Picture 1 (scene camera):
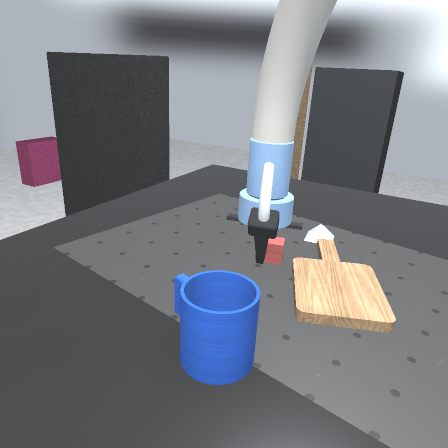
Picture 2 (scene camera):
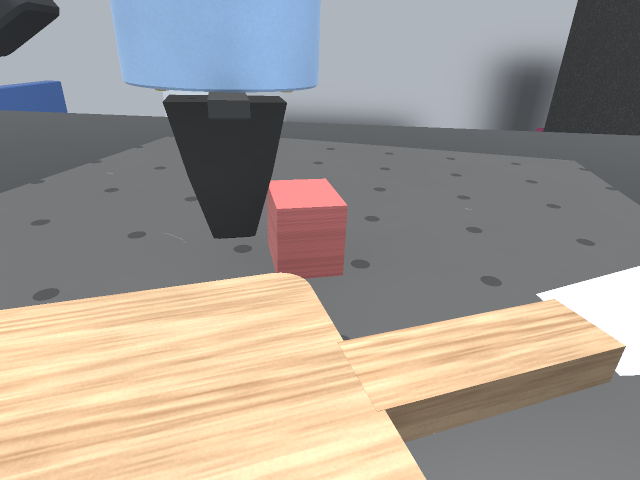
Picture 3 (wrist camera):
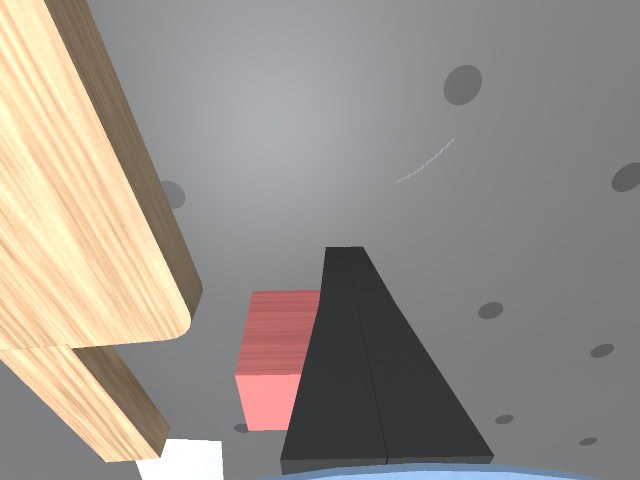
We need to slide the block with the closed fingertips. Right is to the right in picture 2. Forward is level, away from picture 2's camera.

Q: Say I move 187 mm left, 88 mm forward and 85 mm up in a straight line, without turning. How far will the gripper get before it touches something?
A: All the way
